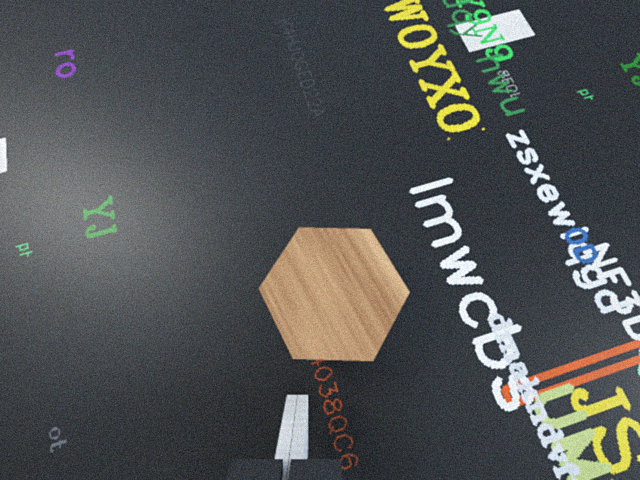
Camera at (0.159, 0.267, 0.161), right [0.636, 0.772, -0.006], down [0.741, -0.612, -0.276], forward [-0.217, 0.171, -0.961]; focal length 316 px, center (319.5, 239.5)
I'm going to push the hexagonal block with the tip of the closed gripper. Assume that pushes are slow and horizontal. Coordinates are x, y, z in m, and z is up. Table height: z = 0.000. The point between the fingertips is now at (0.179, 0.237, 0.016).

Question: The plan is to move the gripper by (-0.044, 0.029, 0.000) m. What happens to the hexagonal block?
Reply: It slides, and turns clockwise by about 40° (seen from above).

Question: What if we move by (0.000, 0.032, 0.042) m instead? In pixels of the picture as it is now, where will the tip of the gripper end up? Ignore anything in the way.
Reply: (372, 377)
